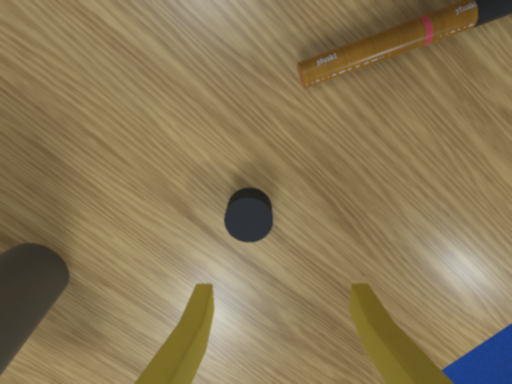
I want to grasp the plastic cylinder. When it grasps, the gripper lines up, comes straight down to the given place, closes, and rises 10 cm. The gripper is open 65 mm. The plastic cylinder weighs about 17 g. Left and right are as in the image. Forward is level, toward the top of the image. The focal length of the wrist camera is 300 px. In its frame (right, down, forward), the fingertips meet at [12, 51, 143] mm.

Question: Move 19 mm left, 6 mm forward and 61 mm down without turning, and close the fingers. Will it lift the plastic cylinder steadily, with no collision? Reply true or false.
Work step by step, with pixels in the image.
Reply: Open fingertips: [197, 228] and [295, 228]
Their height above the table: 26 mm
Way in: clear.
Between the pads: nothing. They close 4 mm short of it.
Answer: false

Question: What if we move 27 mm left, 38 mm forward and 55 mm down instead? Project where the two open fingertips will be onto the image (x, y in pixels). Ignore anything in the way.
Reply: [180, 186] and [286, 186]

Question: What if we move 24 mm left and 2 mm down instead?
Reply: [166, 294] and [299, 294]

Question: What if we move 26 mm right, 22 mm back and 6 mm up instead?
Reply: [268, 344] and [403, 345]

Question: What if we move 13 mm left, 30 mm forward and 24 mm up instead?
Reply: [166, 275] and [343, 275]

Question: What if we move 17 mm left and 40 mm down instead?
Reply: [195, 254] and [303, 253]

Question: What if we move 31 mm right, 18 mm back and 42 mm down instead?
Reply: [273, 277] and [377, 277]

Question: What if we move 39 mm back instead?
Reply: [217, 359] and [342, 359]

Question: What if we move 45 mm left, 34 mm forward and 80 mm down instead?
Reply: [163, 179] and [257, 179]
